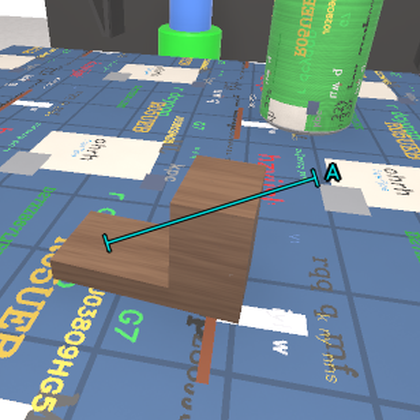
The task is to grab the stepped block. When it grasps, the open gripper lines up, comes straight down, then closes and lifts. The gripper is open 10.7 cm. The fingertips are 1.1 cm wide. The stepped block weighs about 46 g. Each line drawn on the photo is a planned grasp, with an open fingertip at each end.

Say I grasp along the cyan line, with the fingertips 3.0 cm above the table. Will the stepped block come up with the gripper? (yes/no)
no
